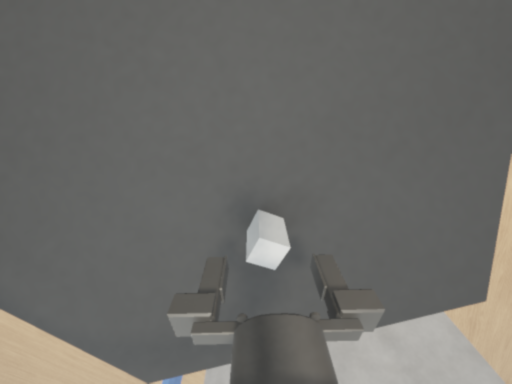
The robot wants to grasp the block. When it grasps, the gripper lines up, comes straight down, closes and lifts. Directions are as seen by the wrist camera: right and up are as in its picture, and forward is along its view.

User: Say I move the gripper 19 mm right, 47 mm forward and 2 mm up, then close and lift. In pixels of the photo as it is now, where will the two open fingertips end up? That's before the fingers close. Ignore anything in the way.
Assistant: [254, 242] and [316, 240]

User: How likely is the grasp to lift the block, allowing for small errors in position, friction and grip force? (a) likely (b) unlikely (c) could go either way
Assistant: b

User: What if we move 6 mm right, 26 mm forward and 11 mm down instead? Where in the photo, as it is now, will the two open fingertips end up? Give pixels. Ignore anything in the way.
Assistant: [239, 263] and [309, 262]
